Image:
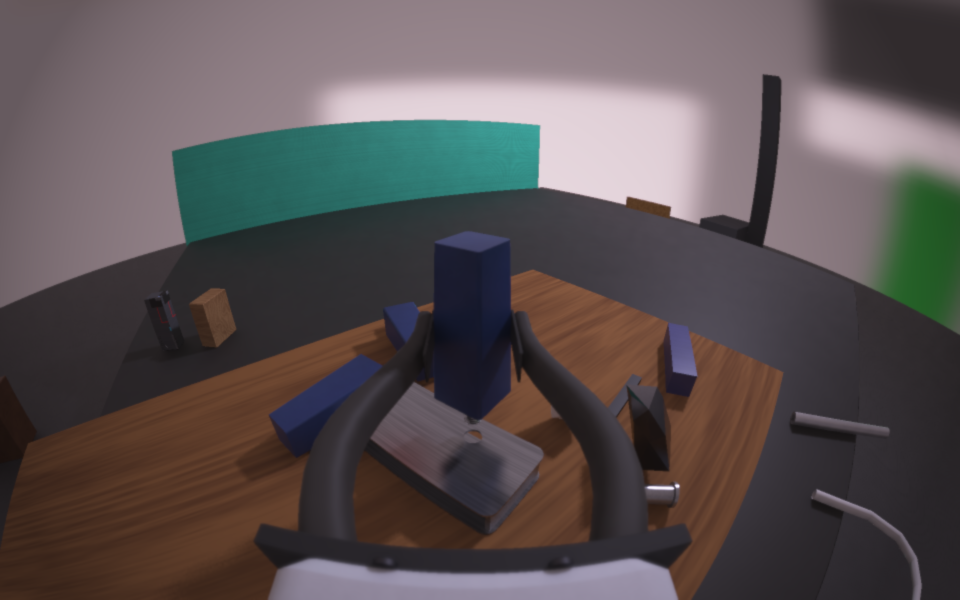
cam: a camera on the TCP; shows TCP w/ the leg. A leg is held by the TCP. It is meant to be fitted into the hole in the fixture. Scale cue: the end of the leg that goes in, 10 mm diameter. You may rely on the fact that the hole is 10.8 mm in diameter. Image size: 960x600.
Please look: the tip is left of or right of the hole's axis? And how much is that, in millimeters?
left, 0.1 mm
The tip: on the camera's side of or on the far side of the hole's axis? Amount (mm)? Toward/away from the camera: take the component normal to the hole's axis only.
far side, 3.3 mm
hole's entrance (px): (472, 436)
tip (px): (472, 419)
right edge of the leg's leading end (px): (481, 419)
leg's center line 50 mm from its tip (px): (472, 343)
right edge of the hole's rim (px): (482, 436)
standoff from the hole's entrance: 10.2 mm
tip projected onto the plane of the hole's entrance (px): (472, 432)
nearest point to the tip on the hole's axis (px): (472, 423)
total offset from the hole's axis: 3.3 mm
